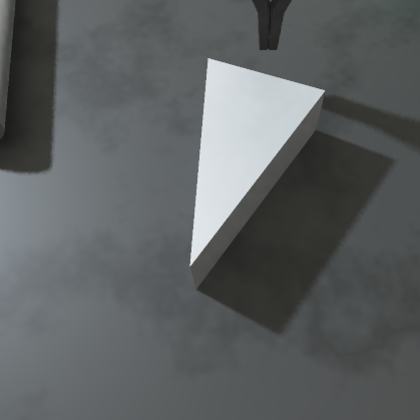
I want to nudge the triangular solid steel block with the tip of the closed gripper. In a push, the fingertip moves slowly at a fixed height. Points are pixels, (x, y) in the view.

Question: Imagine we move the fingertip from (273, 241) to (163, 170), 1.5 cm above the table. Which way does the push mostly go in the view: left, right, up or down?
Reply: left

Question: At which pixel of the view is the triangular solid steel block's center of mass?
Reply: (242, 150)

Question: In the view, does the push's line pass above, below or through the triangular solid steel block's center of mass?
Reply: Below it

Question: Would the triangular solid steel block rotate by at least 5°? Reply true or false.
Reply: true
